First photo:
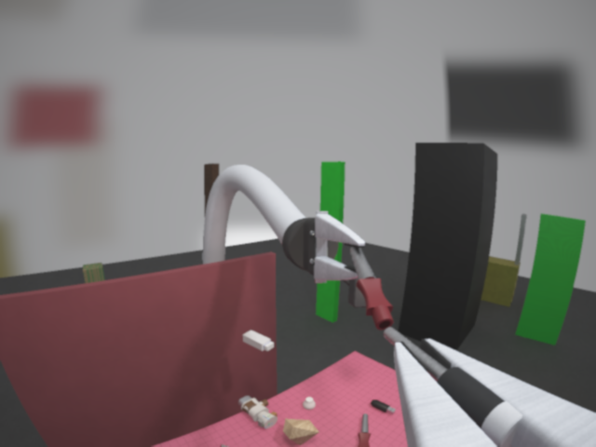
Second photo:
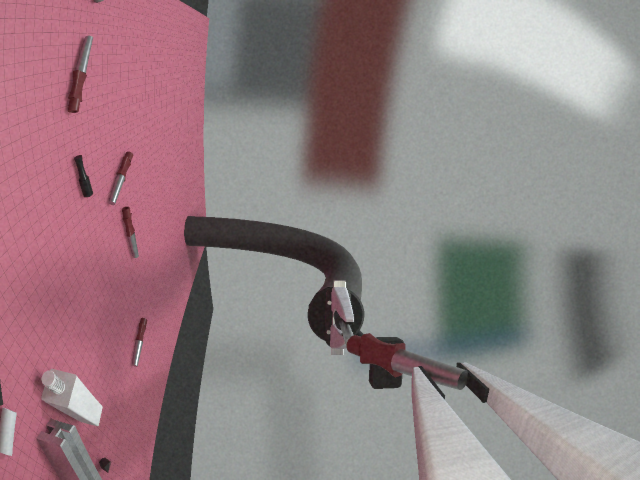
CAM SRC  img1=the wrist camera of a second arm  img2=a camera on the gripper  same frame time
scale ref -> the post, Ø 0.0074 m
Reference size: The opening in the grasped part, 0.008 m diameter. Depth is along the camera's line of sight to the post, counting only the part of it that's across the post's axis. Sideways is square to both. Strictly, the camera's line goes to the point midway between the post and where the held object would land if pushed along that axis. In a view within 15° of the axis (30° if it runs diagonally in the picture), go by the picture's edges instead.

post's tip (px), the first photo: (389, 333)
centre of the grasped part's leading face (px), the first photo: (384, 324)
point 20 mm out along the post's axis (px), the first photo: (376, 322)
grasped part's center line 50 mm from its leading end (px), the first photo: (364, 273)
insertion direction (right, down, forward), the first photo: [0.13, 0.00, -0.99]
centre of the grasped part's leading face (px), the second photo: (353, 344)
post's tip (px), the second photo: (350, 342)
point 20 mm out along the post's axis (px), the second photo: (354, 352)
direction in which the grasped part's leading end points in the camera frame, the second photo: [-0.53, 0.04, 0.85]
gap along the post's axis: 14.1 mm
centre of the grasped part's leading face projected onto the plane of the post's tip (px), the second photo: (351, 338)
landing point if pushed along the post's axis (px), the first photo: (394, 332)
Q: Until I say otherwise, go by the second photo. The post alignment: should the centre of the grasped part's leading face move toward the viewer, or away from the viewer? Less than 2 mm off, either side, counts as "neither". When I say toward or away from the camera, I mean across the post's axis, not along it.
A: away
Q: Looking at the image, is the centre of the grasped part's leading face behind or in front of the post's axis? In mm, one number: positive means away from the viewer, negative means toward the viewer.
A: -3.0
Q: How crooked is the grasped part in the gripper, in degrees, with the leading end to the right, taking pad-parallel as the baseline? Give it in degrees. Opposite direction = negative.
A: -31.6
